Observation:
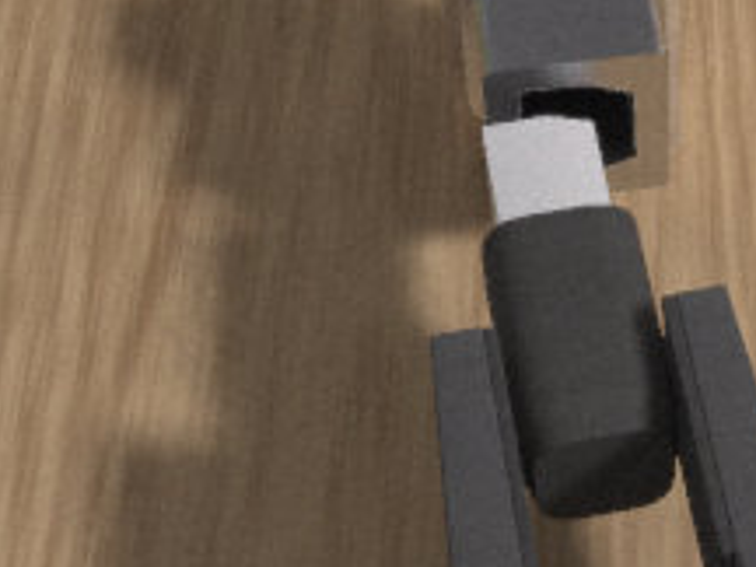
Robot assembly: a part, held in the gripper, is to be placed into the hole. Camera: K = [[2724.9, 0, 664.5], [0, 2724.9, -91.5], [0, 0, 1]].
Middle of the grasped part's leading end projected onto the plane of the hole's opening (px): (537, 135)
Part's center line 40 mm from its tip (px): (592, 414)
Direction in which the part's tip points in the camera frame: [-0.19, -0.71, 0.68]
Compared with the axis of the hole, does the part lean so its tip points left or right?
Left
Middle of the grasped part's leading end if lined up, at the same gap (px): (582, 153)
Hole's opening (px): (579, 131)
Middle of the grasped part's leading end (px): (540, 158)
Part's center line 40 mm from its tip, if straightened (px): (574, 411)
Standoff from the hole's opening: 3.9 mm
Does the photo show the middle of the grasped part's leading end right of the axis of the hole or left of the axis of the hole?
Left
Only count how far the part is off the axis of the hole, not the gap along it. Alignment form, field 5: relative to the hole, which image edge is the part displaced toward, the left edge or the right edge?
Left edge
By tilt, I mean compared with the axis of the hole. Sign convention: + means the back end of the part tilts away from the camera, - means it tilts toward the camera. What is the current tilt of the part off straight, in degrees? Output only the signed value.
+2
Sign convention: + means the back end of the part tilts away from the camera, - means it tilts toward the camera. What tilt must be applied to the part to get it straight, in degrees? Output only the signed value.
-2
